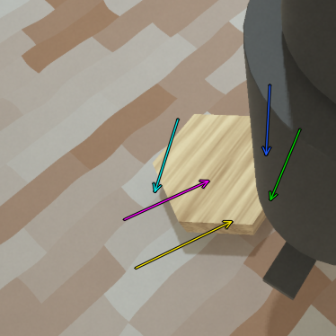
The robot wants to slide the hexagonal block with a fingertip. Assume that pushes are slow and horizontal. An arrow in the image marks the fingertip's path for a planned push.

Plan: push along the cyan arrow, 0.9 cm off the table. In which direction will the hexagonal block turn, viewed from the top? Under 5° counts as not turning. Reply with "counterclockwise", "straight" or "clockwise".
counterclockwise
